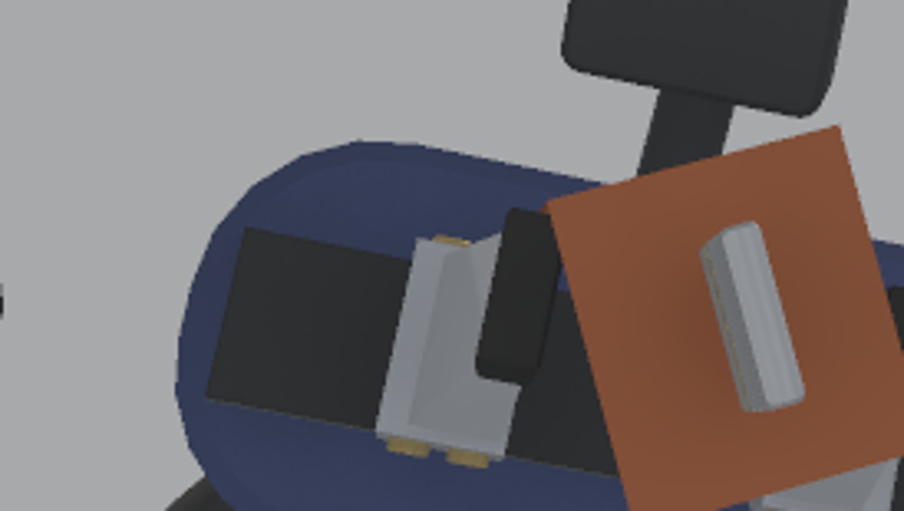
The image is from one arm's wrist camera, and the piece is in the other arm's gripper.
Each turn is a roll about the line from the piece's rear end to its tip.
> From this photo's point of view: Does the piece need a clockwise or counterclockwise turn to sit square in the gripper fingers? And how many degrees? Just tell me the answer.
clockwise, 27°
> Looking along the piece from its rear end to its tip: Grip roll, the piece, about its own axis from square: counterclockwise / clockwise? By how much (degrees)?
clockwise, 27°
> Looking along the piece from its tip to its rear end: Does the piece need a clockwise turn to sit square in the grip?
yes
